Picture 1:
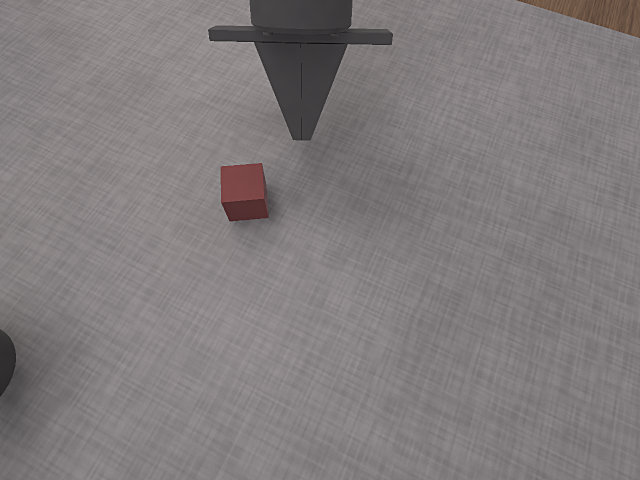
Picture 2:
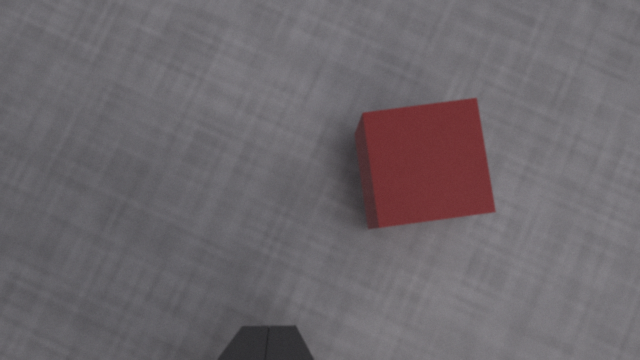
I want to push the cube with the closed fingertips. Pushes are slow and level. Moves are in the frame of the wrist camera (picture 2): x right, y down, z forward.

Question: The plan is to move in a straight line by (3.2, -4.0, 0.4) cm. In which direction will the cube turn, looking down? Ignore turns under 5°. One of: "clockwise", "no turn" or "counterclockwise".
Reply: no turn

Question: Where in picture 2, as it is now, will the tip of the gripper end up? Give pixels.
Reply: (413, 163)

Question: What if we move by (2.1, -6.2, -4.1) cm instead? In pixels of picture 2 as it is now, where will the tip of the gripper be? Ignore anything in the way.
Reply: (394, 3)

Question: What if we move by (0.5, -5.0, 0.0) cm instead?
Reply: (294, 119)

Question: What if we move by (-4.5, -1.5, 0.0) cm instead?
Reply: (66, 278)
